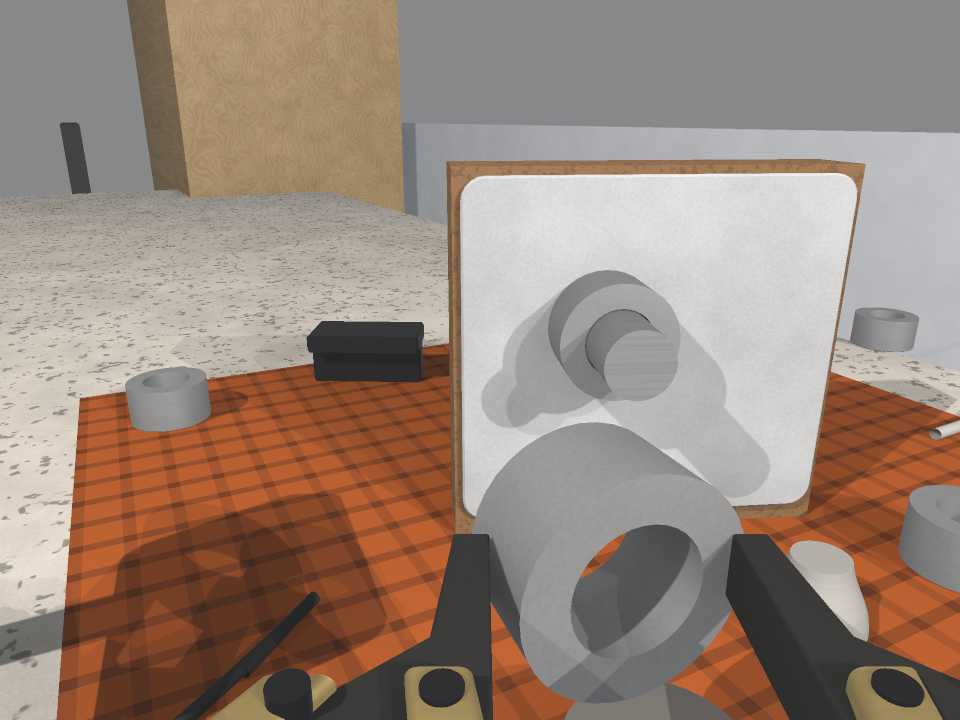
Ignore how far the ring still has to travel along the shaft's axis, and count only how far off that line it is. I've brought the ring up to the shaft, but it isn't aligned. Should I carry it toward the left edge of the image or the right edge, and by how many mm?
The right edge, 34 mm

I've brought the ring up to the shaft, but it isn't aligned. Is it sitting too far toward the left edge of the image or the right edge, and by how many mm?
The left edge, 34 mm

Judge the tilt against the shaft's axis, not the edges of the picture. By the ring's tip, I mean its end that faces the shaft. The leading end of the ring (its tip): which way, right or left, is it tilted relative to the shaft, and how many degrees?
Left, 15°
